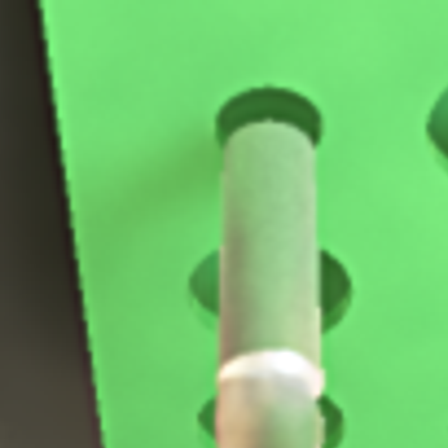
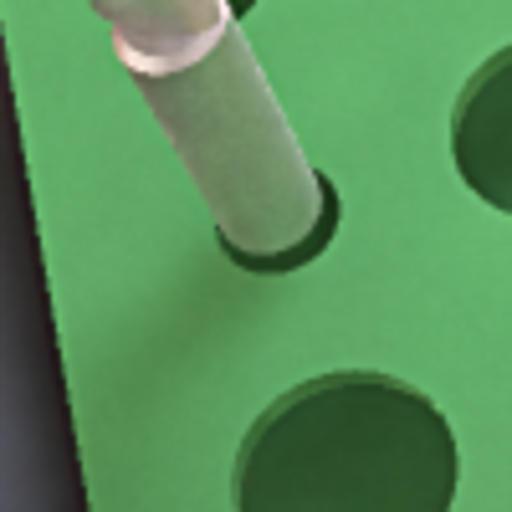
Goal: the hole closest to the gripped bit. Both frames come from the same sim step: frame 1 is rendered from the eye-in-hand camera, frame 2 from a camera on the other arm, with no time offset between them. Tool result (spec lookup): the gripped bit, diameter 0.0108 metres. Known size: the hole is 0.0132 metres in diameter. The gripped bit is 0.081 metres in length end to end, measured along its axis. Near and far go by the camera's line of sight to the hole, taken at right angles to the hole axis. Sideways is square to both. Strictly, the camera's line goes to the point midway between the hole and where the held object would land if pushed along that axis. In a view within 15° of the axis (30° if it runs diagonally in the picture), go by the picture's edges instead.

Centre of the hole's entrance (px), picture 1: (268, 128)
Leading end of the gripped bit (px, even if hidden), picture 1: (268, 149)
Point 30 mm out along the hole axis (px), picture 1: (268, 318)
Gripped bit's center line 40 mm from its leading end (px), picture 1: (269, 422)
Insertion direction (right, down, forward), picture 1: [0.00, -0.69, 0.72]
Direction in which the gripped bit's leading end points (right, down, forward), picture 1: [0.00, -0.69, 0.72]
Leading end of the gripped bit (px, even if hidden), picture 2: (272, 211)
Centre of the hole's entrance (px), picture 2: (277, 217)
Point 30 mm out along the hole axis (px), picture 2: (193, 63)
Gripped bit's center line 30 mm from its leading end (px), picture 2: (186, 54)
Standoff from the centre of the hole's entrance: 2.8 mm
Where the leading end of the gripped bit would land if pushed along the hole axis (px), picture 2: (279, 224)
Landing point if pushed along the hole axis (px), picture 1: (268, 133)
